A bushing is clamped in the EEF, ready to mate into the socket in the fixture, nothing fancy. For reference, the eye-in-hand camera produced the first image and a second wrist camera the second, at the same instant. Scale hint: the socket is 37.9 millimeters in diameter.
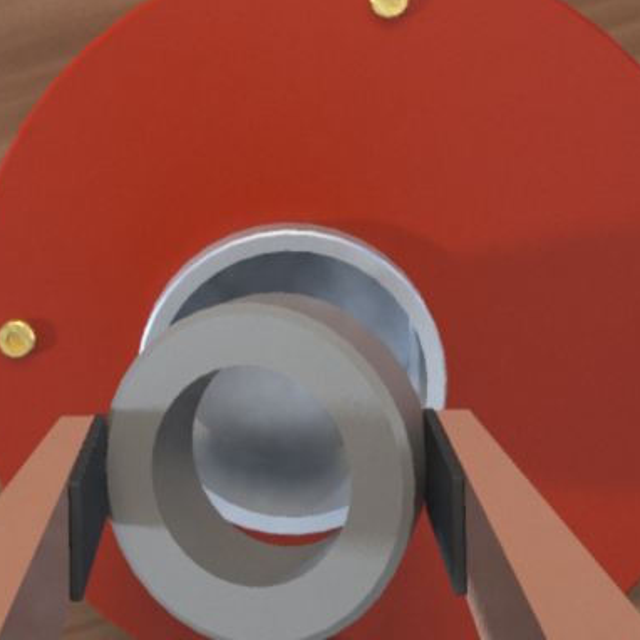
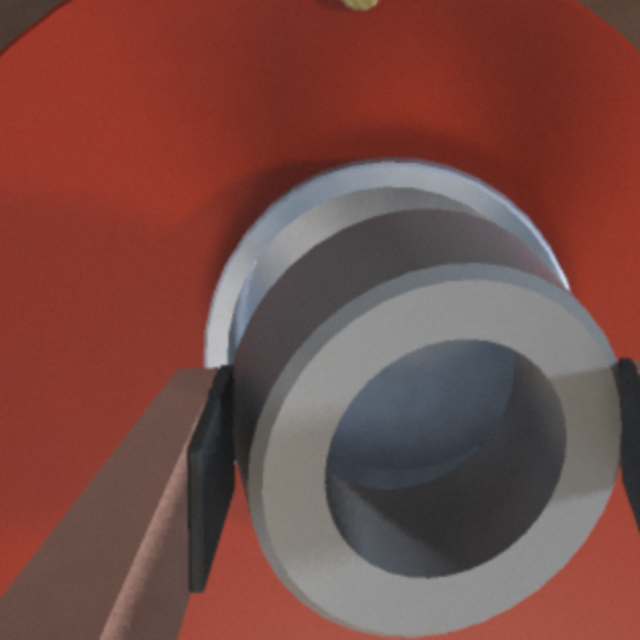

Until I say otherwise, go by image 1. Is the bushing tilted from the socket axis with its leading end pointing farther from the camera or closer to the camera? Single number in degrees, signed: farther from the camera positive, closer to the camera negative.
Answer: 14
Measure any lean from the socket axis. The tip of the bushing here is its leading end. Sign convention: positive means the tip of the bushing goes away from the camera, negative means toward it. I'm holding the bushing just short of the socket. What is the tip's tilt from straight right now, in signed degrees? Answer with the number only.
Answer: 14
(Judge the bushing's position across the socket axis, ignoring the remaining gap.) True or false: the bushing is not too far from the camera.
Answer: False
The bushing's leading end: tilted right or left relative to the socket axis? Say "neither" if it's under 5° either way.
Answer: Right
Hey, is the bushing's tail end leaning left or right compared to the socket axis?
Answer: Left
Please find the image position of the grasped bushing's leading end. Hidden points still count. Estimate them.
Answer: [280, 445]
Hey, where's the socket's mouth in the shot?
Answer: [291, 385]
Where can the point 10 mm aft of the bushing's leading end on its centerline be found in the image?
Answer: [258, 465]
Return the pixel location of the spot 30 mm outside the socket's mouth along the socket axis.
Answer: [300, 496]
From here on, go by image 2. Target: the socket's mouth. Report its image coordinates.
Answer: [392, 355]
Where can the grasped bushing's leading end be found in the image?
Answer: [407, 381]
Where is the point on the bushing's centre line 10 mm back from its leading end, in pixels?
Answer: [435, 435]
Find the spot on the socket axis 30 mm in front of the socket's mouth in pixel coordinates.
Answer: [385, 452]
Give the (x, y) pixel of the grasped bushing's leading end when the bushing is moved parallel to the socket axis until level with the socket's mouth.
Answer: [408, 341]
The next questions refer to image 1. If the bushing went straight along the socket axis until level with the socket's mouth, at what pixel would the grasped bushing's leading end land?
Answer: [278, 396]
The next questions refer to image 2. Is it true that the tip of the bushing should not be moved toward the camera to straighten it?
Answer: Yes
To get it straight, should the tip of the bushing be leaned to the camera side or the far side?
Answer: Lean it 12° to the far side.
